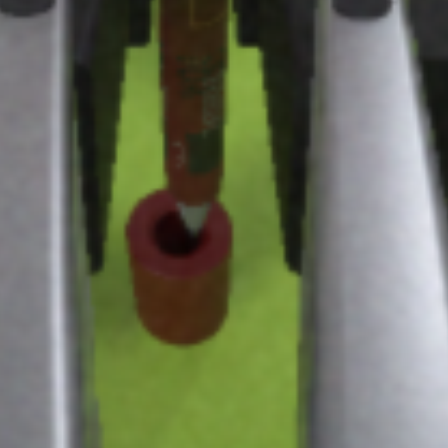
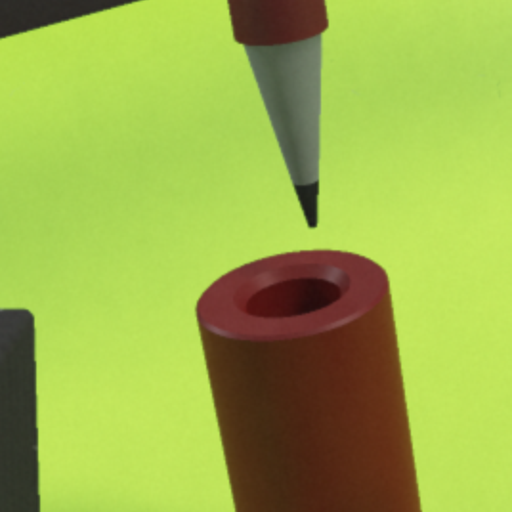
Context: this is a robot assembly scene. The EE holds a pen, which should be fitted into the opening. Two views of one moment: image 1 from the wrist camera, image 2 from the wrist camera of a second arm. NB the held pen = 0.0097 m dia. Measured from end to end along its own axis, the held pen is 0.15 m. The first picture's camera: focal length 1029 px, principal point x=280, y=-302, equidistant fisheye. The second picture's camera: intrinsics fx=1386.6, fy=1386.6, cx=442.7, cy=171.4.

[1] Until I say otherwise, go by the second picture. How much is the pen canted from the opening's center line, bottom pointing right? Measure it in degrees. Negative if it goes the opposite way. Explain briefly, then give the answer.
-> Bottom at x=313, y=226
20 mm back along its center line: x=284, y=48
If it were straight, that would be at x=284, y=48
The difference has a component of 0.0 px right
At about 9.87 px/mm, that's 0.0 / 9.87 = 0.0 mm
Its top leans asin(0.0 / 20) = 0° that way
=> 0

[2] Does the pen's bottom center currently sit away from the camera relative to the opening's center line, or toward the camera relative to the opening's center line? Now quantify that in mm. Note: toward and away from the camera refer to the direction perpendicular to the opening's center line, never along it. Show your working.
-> The second picture: bottom at x=313, y=226, opening at x=291, y=289
The first picture: bottom at x=194, y=235, opening at x=179, y=230
Let g be the gap along the axis, d the offset away from the second picture's camera, and s the offset to the right in the second picture
s ≈ 3.3 mm
In the second picture it looks 6.2 mm out along the axis: 0.9 g + 0.43 d - 0.01 s = 6.2
In the first picture it looks 2.8 mm across the axis (right is positive): 0.99 d - 0.12 s = 2.8
Solving: g = 5.4 mm, d = 3.2 mm
=> away, 3.2 mm

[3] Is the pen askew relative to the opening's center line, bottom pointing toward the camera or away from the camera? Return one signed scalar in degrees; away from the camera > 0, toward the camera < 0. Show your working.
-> Bottom at x=313, y=226
20 mm back along its center line: x=284, y=48
If it were straight, that would be at x=284, y=48
The difference has a component of 0.0 px away from the camera
At about 2.64 px/mm, that's 0.0 / 2.64 = 0.0 mm
Its top leans asin(0.0 / 20) = 0° that way
=> 0
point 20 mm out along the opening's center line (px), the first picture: x=177, y=183
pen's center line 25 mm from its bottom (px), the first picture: x=193, y=173
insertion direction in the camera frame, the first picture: [-0.06, 0.82, 0.57]
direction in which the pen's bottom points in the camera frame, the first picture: [-0.06, 0.82, 0.57]
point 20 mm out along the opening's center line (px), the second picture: x=261, y=112
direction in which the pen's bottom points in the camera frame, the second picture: [0.11, 0.92, 0.36]
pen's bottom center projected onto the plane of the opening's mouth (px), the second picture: x=320, y=271
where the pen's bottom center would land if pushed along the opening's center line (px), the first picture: x=194, y=246

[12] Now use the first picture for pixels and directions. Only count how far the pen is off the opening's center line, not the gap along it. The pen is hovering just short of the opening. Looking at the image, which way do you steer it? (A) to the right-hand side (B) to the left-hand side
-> B

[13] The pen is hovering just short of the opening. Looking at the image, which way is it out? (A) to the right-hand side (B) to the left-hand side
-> A
